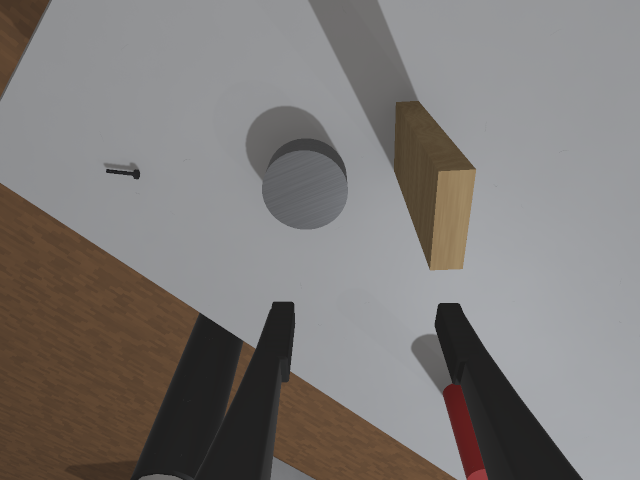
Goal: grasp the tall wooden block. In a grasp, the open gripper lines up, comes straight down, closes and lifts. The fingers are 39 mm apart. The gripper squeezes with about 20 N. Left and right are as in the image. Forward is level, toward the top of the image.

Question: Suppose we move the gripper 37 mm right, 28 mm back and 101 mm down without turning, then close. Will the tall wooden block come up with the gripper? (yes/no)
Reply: yes

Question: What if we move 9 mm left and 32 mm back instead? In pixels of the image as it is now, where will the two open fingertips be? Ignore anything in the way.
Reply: (269, 389) and (392, 391)

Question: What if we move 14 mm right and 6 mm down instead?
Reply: (344, 300) and (480, 301)

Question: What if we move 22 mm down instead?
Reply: (299, 268) and (420, 269)

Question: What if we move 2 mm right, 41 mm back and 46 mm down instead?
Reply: (310, 315) and (402, 316)

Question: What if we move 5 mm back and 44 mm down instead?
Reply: (304, 246) and (407, 246)

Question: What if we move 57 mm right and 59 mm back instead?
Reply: (462, 445) and (575, 447)

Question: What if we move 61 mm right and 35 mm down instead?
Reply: (478, 249) and (591, 250)
